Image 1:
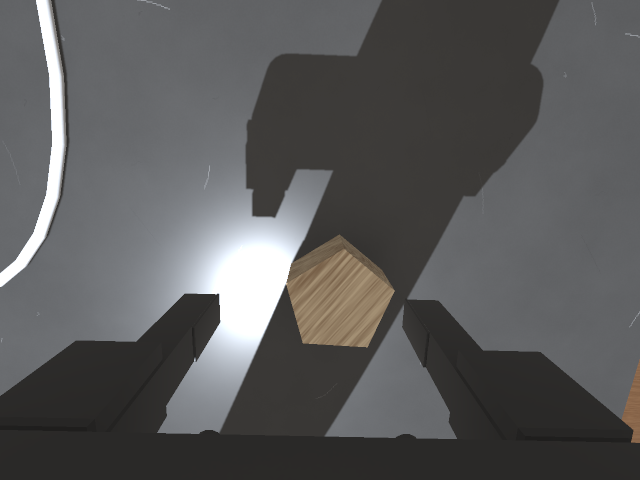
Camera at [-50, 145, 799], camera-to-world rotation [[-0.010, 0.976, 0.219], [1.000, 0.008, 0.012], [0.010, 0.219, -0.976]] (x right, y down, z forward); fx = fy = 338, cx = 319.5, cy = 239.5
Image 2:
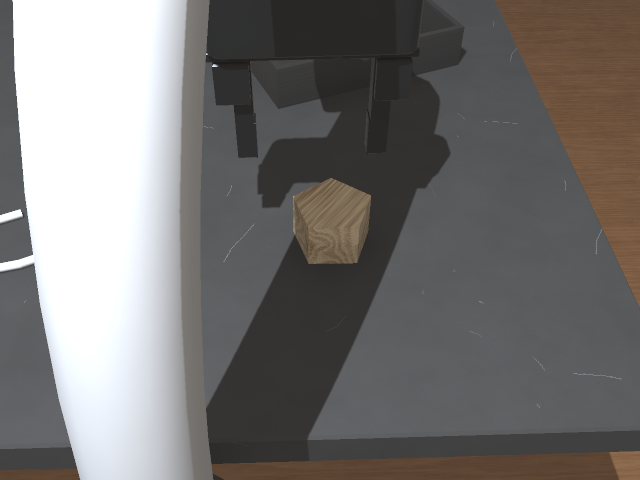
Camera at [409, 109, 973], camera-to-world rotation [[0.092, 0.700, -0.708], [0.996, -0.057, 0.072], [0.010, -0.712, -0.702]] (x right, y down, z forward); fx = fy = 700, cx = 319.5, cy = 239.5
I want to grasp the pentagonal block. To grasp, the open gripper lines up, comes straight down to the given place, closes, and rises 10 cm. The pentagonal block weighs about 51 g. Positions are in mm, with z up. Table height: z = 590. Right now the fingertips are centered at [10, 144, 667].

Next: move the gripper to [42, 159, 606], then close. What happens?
It's held firmly, and lifts cleanly.
